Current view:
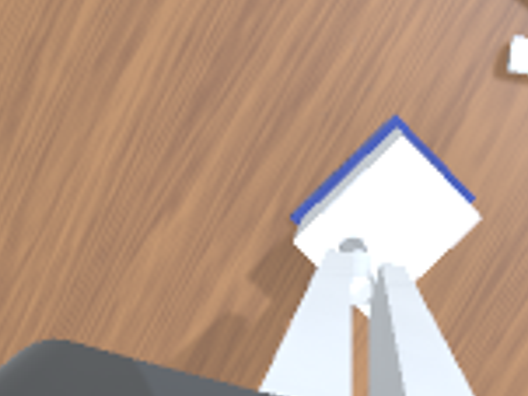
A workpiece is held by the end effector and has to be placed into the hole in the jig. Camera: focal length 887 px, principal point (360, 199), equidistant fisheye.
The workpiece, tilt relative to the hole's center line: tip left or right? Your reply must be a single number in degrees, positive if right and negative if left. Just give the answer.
0.0
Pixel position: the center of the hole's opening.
(352, 250)
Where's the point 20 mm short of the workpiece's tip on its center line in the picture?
(359, 280)
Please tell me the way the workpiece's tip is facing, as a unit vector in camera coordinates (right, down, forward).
[0.00, -0.14, 0.99]
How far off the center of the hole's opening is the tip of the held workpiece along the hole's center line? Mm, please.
Unclear from nearly end-on: probably 0 to 21 mm. A look from the side would settle it.
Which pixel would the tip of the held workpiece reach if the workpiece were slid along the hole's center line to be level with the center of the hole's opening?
(359, 253)
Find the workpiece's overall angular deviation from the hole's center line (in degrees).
0.0
